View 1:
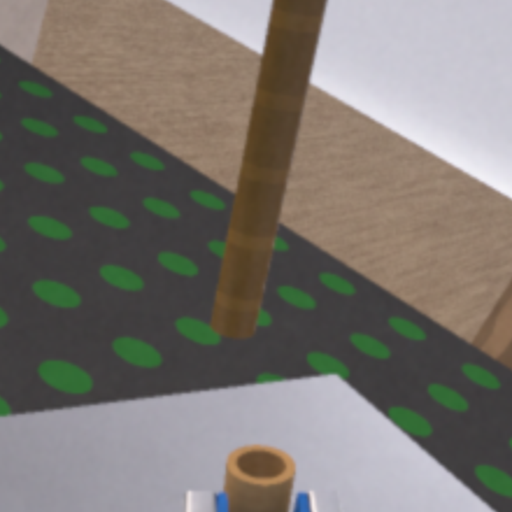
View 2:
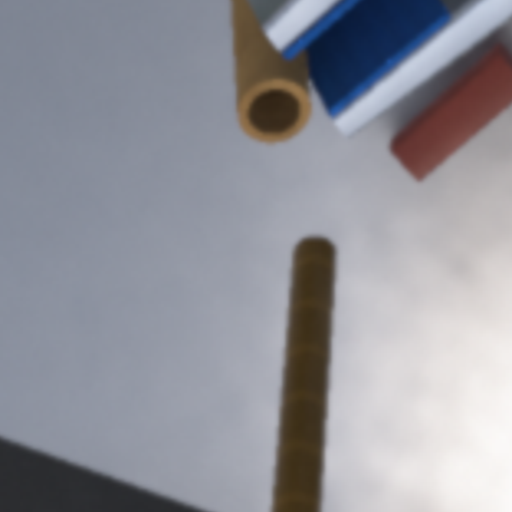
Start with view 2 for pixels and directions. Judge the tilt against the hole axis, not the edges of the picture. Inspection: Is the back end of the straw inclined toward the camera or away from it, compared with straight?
The back end is inclined 4° toward the camera.

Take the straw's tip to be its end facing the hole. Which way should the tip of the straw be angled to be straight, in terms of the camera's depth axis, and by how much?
Toward the camera, 4°

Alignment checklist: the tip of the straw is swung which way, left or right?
right

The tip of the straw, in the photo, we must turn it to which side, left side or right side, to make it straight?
left

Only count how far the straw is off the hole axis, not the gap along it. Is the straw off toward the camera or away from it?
away

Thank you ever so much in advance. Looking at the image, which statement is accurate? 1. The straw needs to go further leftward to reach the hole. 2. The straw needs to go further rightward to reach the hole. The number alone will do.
1

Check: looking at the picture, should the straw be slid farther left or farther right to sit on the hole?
Farther left

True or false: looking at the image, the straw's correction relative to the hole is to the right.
False
